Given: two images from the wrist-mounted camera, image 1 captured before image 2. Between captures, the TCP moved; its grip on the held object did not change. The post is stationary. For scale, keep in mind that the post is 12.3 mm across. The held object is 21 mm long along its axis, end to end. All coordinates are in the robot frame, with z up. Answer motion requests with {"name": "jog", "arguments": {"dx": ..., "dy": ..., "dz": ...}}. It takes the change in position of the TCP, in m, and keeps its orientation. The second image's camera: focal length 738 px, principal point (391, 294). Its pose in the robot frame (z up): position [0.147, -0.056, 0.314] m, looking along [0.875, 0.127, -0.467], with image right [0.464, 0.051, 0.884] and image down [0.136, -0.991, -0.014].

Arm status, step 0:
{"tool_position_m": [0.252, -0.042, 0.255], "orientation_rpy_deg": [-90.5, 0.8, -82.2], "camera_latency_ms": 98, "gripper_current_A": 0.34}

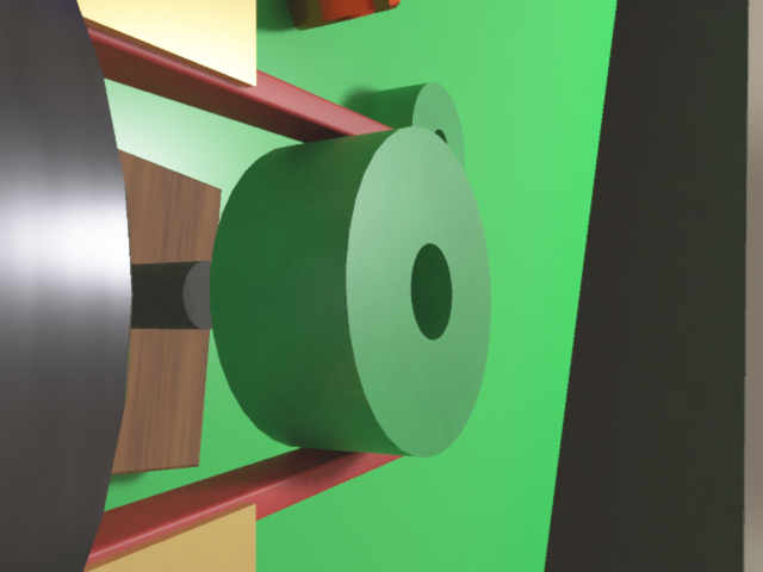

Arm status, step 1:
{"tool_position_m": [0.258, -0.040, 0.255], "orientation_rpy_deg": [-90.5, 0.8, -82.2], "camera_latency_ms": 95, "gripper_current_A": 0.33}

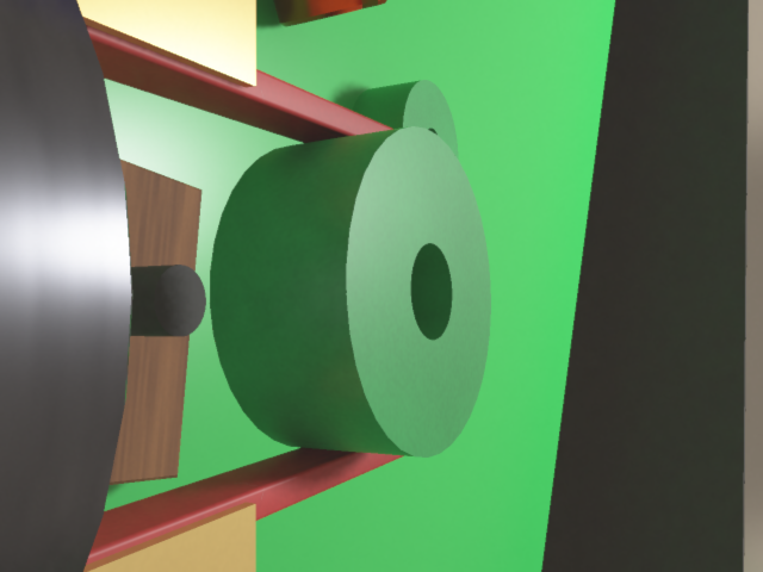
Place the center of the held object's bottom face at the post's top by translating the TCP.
{"name": "jog", "arguments": {"dx": -0.001, "dy": -0.001, "dz": -0.026}}
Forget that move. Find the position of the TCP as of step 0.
[0.252, -0.042, 0.255]
